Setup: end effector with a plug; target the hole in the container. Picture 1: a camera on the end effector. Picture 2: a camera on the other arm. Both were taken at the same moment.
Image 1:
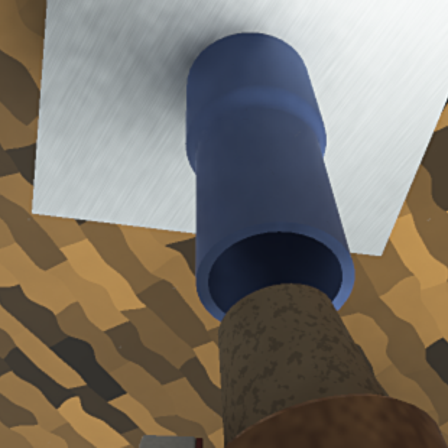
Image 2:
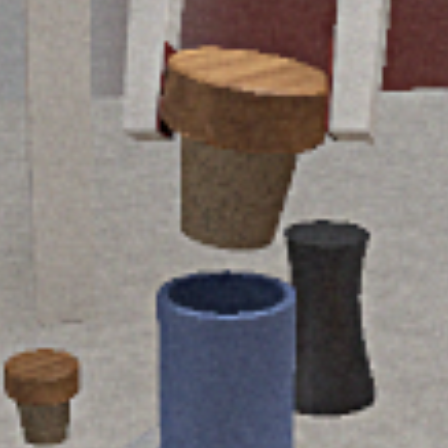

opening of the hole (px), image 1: (275,281)
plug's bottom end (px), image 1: (277,326)
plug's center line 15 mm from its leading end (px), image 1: (298,399)
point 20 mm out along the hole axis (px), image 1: (287,365)
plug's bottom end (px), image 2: (227,232)
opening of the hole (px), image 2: (226,293)
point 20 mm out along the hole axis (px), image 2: (227,216)
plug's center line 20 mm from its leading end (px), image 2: (238,156)
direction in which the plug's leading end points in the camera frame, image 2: [-0.16, 0.92, 0.35]
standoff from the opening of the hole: 1.5 cm
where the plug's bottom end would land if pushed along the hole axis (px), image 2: (226,287)
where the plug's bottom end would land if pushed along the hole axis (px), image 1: (269,268)
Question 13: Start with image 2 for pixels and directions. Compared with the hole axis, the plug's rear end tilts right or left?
right
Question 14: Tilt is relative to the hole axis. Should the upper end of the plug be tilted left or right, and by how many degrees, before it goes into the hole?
Left, 8 degrees
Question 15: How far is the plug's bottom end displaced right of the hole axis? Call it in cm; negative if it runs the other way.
0.0
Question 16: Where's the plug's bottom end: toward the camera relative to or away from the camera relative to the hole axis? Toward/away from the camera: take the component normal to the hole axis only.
away
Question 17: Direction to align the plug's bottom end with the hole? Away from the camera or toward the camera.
toward
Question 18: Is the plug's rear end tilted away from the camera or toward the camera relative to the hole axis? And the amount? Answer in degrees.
3 degrees toward
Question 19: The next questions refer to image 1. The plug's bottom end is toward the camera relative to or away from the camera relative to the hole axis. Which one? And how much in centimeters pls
0.4 cm toward
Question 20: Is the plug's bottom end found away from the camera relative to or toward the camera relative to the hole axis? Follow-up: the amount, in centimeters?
0.4 cm toward
